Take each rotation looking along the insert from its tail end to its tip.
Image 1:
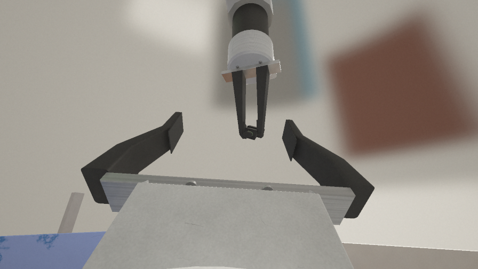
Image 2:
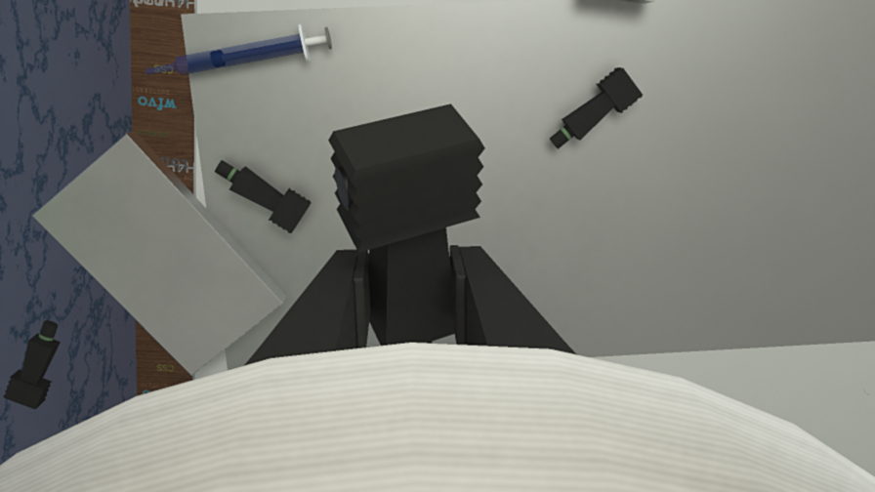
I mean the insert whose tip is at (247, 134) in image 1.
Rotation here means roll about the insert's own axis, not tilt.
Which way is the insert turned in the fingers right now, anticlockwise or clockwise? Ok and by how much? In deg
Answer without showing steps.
Anticlockwise, 21°

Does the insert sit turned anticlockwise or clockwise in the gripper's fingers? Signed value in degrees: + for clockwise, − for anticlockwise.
-21
